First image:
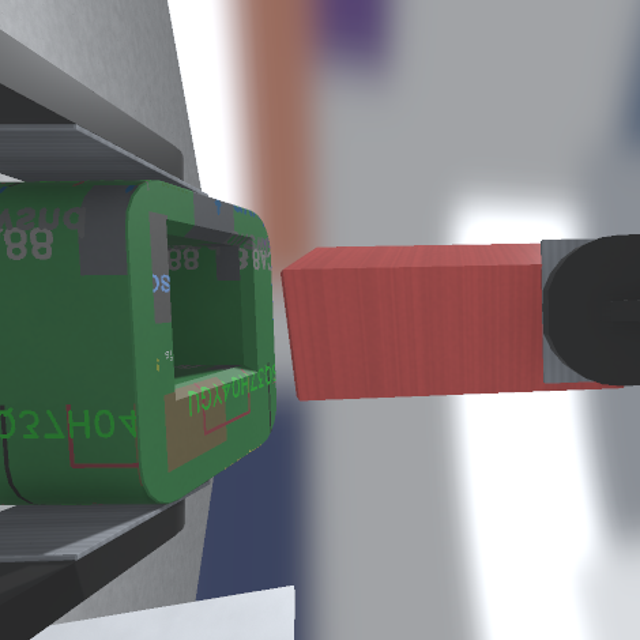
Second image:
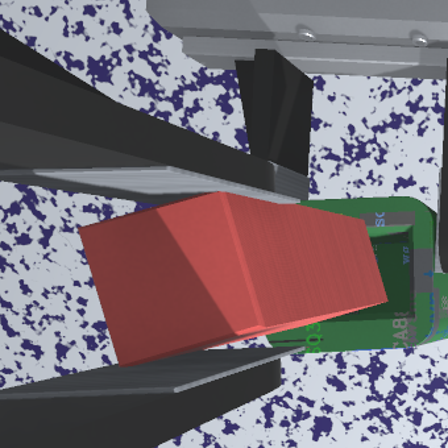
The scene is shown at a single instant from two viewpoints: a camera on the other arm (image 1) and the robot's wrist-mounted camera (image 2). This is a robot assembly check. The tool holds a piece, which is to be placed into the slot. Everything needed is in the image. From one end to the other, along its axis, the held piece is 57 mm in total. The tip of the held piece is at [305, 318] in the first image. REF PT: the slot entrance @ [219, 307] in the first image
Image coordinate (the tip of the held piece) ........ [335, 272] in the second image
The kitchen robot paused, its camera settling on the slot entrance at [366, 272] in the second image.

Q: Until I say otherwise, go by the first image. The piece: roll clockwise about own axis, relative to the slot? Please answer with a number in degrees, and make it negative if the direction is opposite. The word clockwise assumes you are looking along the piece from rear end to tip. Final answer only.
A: -14

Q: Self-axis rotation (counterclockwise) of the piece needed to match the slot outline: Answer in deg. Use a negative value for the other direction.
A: -14

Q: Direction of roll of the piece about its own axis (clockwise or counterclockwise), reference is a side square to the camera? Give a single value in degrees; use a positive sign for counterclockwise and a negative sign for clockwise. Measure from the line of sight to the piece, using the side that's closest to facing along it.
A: 16

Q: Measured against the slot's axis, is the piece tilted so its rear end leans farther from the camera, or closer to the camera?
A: farther

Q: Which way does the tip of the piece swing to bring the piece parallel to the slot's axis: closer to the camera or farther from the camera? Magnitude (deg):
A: 5° farther

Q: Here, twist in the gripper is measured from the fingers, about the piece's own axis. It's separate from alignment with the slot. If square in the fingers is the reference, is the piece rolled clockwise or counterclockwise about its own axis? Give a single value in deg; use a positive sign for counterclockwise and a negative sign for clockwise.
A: 14

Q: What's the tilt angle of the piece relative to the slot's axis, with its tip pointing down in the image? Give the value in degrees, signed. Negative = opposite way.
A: 1
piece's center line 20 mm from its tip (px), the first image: [416, 315]
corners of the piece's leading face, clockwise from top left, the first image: [280, 272], [313, 250], [324, 352], [296, 396]
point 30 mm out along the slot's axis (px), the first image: [385, 306]
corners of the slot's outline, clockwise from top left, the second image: [324, 234], [406, 230], [408, 311], [325, 315]
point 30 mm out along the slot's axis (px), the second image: [315, 263]
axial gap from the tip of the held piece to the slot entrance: 15.1 mm
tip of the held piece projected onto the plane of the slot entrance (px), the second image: [359, 276]
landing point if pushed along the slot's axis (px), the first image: [222, 319]

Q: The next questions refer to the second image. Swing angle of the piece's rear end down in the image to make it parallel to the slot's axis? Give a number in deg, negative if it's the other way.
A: -5

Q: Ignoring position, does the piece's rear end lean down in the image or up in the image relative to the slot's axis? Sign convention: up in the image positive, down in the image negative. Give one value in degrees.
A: -5
